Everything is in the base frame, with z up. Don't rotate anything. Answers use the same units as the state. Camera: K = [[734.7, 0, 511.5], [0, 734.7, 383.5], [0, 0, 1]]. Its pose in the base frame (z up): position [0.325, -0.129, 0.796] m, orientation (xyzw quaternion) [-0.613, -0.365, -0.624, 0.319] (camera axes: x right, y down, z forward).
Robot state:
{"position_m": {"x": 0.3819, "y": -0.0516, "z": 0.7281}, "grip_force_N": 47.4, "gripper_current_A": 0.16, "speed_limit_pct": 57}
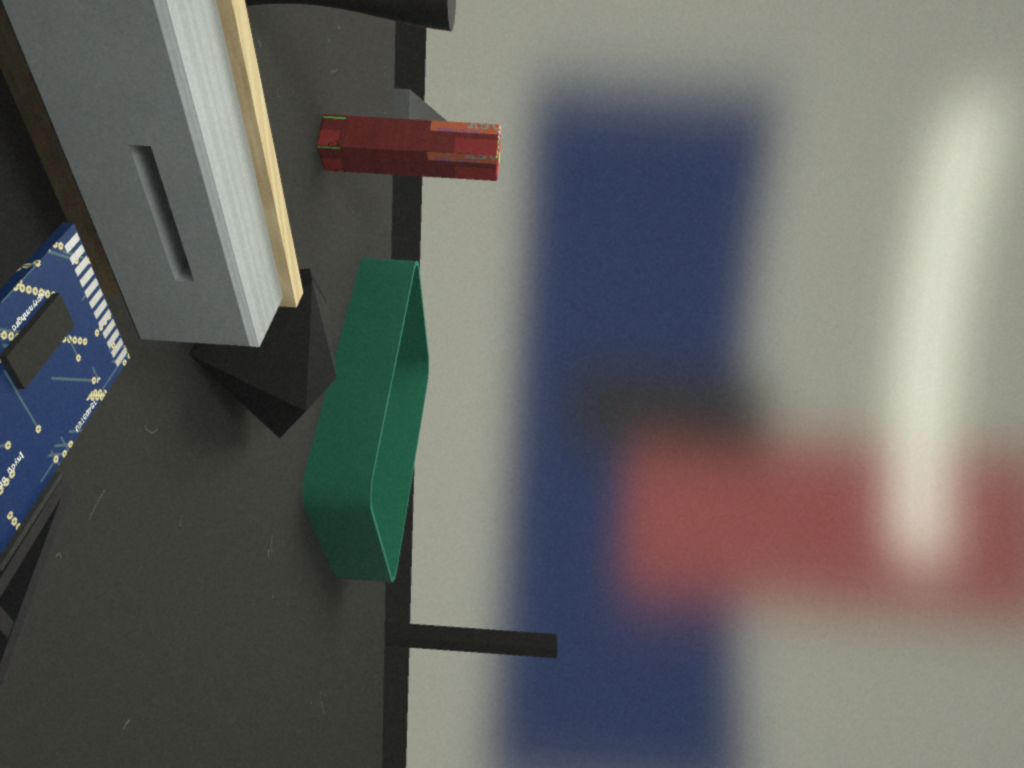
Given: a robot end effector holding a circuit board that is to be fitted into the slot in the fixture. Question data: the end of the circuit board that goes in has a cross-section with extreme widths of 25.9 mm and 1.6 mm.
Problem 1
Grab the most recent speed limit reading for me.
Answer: 57%
